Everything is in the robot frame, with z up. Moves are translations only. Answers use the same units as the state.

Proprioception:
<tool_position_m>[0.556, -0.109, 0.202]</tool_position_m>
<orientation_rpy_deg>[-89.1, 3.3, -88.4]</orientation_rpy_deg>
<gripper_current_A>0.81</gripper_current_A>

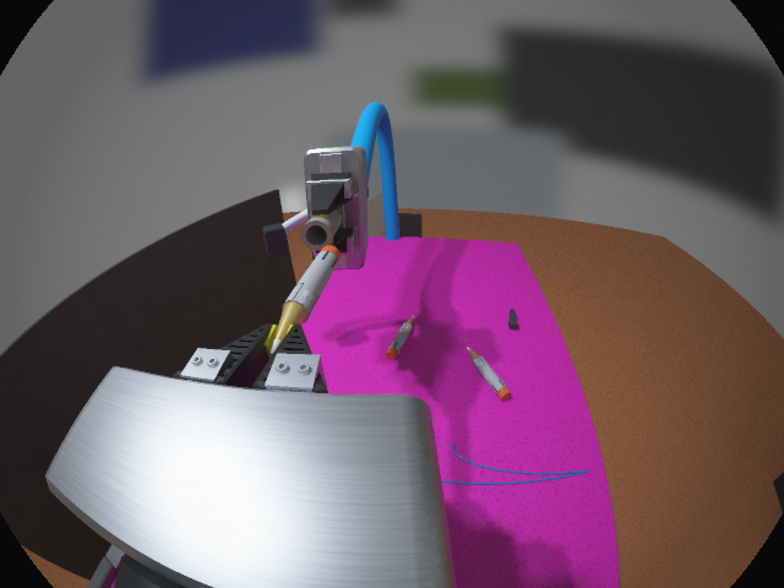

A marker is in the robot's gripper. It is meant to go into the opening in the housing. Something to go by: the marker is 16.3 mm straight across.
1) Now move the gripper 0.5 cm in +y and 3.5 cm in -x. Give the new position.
[0.521, -0.104, 0.202]
